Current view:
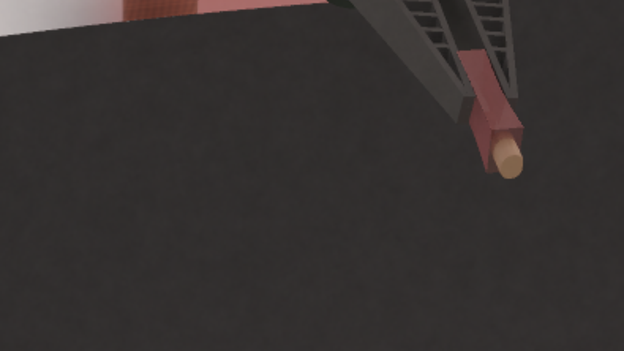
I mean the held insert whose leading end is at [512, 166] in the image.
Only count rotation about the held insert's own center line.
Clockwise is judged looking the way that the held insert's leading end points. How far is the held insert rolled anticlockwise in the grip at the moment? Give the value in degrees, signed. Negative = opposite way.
-8.4
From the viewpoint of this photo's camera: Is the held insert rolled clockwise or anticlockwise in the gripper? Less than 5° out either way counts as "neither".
Anticlockwise
